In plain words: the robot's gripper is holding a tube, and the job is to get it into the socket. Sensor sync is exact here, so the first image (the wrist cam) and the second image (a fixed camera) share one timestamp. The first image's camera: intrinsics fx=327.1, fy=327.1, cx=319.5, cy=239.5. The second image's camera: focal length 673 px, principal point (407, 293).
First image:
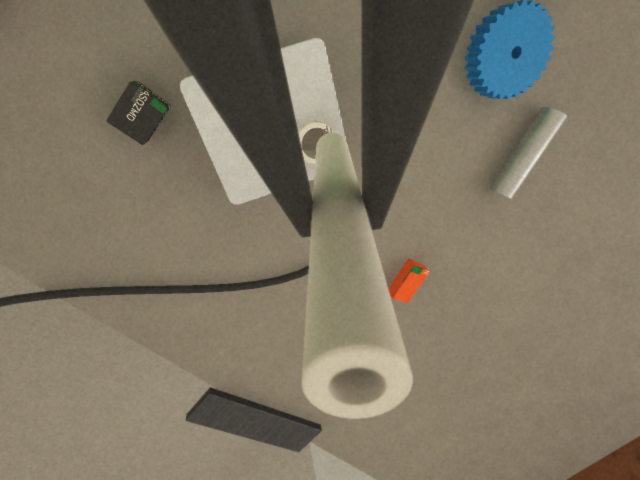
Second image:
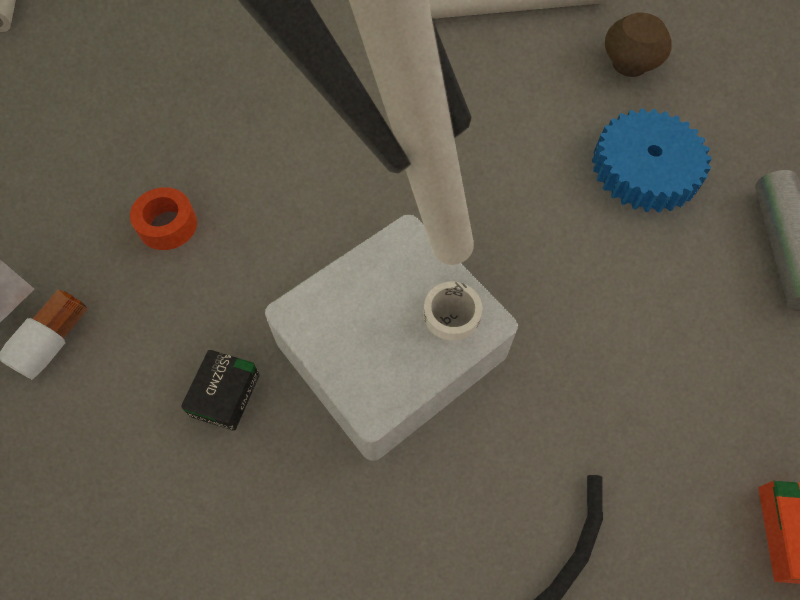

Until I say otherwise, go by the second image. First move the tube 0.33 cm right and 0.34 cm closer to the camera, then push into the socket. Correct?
No. Tilt the tube's tail end 9° right and 9° farther from the camera, pivoting on its tip. Then make that move, and push it straight in.
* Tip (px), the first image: (332, 148)
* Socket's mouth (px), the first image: (316, 143)
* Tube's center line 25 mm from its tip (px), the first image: (333, 167)
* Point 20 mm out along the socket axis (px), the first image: (325, 152)
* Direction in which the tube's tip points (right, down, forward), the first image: [0.01, -0.49, 0.87]
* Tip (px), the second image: (452, 245)
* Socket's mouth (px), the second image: (453, 307)
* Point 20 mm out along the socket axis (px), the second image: (457, 280)
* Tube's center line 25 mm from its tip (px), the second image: (443, 208)
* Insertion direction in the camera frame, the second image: [-0.02, 0.46, 0.89]
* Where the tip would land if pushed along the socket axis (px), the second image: (445, 297)
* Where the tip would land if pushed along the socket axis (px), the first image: (314, 134)
